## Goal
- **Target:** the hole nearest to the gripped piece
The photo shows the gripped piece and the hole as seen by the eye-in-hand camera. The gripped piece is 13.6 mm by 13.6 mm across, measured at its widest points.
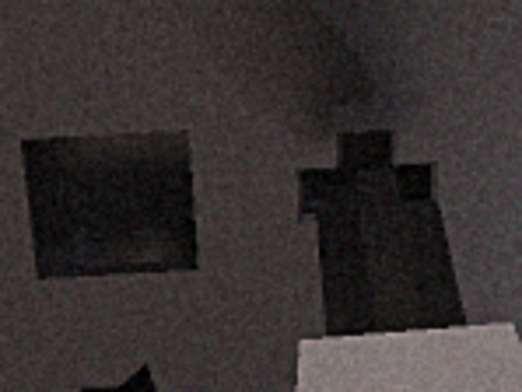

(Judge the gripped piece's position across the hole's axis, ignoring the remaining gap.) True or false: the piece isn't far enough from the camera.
True
